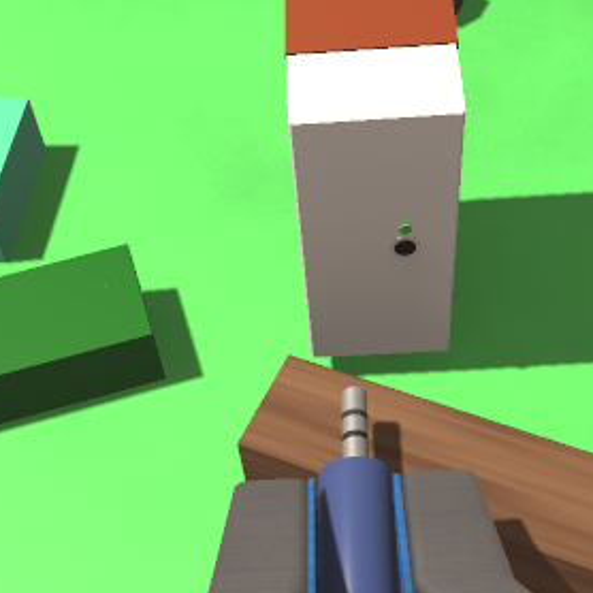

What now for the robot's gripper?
Shift the held part 9.4 mm to the right and 19.0 mm away from the viewer. Then slide it straight in.
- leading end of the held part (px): [354, 391]
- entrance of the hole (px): [405, 247]
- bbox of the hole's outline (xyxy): [394, 239, 416, 255]
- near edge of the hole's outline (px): [404, 239]
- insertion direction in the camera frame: [-0.01, -0.84, 0.55]
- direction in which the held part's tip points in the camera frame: [0.01, -0.83, 0.55]
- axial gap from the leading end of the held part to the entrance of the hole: 43.9 mm
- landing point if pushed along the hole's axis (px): [343, 171]
